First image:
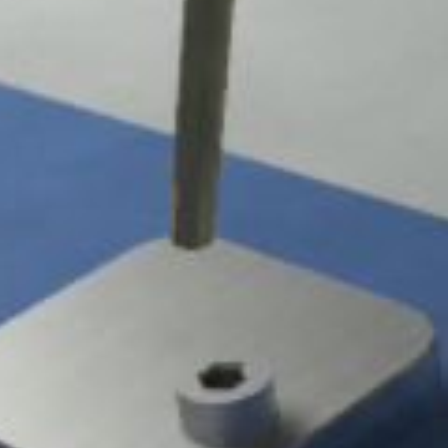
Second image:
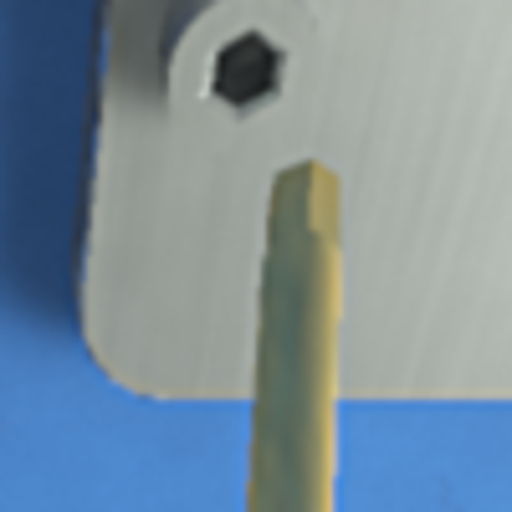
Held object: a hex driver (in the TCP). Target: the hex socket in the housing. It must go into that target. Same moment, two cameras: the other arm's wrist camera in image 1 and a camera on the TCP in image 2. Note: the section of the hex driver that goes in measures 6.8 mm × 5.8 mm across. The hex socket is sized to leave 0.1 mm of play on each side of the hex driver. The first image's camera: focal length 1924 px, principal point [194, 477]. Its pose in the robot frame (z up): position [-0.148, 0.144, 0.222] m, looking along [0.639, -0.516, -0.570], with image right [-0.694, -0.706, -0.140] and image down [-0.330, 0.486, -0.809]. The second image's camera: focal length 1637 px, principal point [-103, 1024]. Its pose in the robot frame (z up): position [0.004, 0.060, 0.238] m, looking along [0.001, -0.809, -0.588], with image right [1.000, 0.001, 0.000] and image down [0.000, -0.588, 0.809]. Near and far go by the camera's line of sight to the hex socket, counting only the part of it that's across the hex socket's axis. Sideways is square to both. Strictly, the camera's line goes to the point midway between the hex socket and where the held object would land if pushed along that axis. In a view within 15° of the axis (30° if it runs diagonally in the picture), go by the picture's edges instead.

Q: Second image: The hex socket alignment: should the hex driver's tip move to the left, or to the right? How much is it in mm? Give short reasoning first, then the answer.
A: Leading end at [304, 189], hex socket at [244, 75]
Gap along the axis ≈ 22.2 mm
Pushed straight in, it lands at [271, 73]
Its miss has a component of 26.3 px to the right
Scale that way ≈ 11.05 px/mm
Offset = 26.3 / 11.05 = 2.4 mm
Final answer: Left, 2.4 mm
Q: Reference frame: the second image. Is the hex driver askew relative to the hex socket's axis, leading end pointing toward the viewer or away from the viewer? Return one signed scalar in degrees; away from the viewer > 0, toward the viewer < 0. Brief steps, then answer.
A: Leading end at [304, 189]
30 mm back along its center line: [292, 429]
If it were straight, that would be at [360, 383]
The difference has a component of 24.2 px away from the viewer
At about 10.5 px/mm, that's 24.2 / 10.5 = 2.3 mm
Its rear end leans asin(2.3 / 30) = 4° that way, so its leading end points toward the viewer
Final answer: -4
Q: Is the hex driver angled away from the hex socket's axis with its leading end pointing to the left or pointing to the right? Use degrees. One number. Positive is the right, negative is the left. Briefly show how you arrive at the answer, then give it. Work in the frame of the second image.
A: Leading end at [304, 189]
30 mm back along its center line: [292, 429]
If it were straight, that would be at [360, 383]
The difference has a component of 78.1 px to the left
At about 13.3 px/mm, that's 78.1 / 13.3 = 5.9 mm
Its rear end leans asin(5.9 / 30) = 11° that way, so its leading end points to the right
Final answer: 11
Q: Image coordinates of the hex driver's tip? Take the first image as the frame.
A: [190, 241]
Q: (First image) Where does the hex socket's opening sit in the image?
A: [223, 375]
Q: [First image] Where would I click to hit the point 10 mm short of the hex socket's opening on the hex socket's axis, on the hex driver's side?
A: [214, 318]
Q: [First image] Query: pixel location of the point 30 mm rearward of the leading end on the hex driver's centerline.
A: [205, 44]
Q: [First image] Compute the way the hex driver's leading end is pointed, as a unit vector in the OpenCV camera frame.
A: [-0.07, 0.82, 0.57]
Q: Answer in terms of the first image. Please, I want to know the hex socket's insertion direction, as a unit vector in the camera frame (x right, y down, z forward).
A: [0.14, 0.81, 0.57]
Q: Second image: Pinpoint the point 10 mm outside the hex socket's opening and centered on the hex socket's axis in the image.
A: [258, 125]
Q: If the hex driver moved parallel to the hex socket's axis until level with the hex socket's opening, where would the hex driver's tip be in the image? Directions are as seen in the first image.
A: [210, 371]
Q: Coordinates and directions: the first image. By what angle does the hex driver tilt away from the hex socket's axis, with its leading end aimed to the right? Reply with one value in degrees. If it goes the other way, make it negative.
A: -12
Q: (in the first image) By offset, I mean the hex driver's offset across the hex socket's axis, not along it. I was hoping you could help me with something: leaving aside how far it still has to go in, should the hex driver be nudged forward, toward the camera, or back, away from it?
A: forward
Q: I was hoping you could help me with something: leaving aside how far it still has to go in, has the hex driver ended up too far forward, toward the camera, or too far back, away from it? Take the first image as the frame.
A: back
